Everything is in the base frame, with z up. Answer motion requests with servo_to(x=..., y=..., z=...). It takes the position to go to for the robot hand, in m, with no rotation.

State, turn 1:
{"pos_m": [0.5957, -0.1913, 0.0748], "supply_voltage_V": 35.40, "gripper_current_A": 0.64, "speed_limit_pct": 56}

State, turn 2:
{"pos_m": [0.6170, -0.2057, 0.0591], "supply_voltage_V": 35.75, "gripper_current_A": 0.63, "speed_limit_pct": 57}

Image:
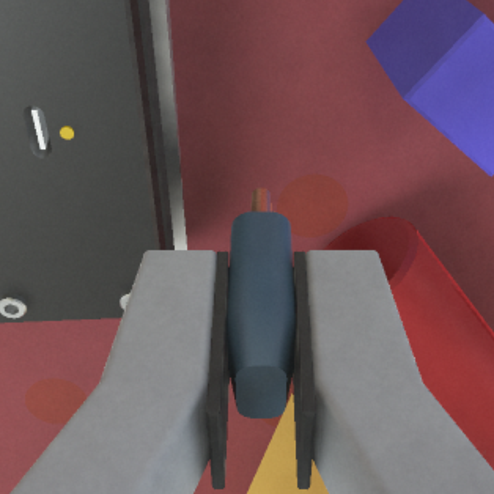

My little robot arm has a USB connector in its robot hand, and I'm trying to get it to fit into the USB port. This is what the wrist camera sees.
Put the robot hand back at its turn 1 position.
servo_to(x=0.5957, y=-0.1913, z=0.0748)
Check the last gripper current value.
0.63 A
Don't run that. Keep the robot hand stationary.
servo_to(x=0.6170, y=-0.2057, z=0.0591)
